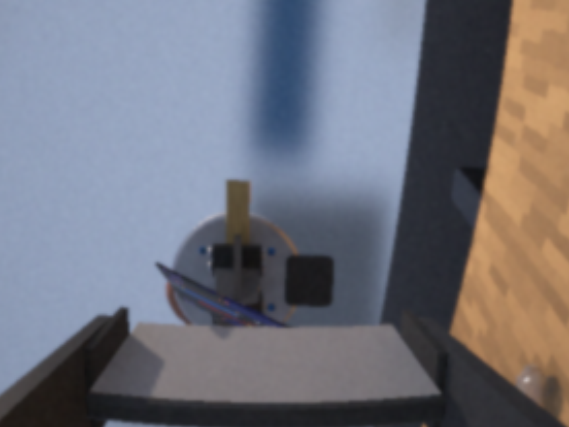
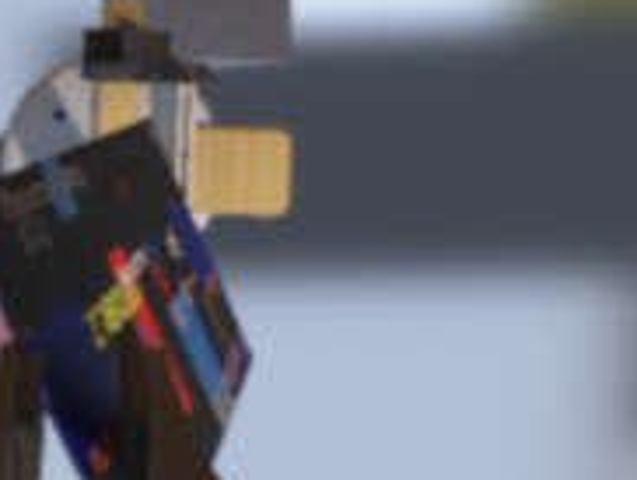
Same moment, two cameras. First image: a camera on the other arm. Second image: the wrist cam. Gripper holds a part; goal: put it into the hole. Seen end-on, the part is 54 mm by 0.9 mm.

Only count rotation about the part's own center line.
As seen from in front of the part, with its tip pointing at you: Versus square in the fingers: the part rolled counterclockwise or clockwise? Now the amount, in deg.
26 deg clockwise
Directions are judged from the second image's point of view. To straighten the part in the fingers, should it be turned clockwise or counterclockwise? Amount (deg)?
26 deg clockwise
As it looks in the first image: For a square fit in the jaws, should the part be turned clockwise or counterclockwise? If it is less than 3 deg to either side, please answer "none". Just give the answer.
Counterclockwise
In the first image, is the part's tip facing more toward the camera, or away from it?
Toward
